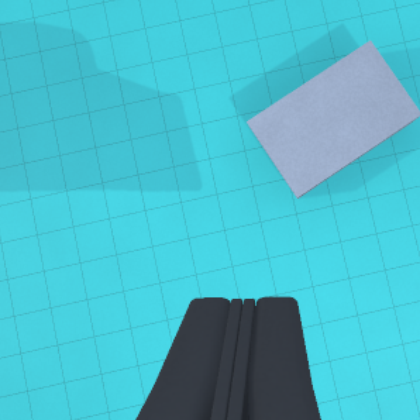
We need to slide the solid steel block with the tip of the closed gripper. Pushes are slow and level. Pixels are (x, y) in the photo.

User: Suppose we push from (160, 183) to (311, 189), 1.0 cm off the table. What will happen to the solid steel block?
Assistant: It slides, and turns counterclockwise by about 30° (seen from above).
